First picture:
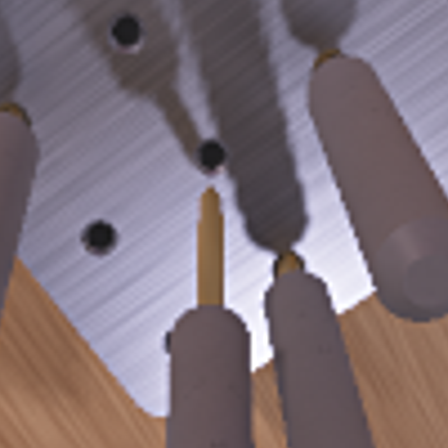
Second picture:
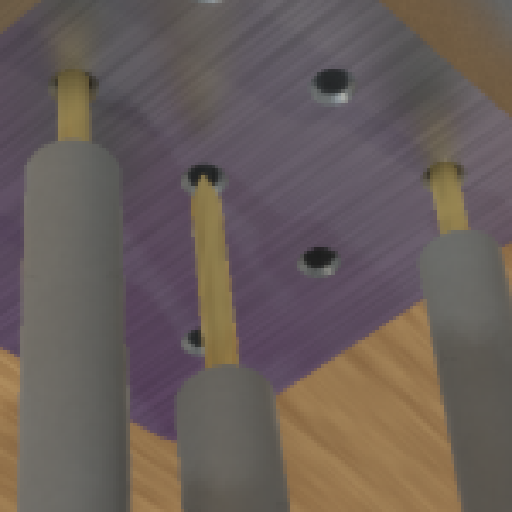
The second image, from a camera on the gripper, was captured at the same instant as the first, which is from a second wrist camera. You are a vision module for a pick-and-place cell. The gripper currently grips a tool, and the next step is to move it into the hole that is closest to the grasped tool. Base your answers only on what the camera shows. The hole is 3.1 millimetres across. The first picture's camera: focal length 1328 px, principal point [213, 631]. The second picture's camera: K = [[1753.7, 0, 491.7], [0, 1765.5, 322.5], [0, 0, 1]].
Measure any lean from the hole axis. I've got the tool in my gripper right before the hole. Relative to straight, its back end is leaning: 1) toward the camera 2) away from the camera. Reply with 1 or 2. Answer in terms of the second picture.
1
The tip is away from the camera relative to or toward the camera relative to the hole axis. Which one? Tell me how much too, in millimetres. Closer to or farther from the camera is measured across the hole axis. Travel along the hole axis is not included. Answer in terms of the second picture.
2.5 mm toward
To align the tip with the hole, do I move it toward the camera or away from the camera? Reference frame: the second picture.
Away
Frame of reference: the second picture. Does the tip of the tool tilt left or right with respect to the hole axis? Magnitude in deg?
0.9° left
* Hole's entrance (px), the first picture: [212, 157]
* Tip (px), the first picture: [210, 185]
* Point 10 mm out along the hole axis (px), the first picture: [215, 184]
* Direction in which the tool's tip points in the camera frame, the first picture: [0.00, -0.71, 0.71]
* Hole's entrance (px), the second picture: [204, 180]
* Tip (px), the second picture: [203, 177]
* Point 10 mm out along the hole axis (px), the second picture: [209, 259]
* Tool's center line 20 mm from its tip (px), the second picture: [216, 313]
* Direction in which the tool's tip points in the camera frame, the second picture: [-0.18, -0.62, 0.76]
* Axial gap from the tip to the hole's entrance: 2.1 mm
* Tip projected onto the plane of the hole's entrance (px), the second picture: [202, 160]
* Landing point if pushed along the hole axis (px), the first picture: [210, 180]
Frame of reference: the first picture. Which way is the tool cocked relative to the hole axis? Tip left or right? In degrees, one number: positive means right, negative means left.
+3.2
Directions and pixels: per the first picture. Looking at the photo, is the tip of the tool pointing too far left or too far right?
It's pointing too far right.
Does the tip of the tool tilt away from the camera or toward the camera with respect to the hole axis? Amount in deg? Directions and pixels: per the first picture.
9.4° toward
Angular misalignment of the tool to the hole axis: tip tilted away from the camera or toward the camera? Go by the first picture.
Toward
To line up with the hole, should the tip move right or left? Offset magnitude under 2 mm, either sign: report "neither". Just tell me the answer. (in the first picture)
neither
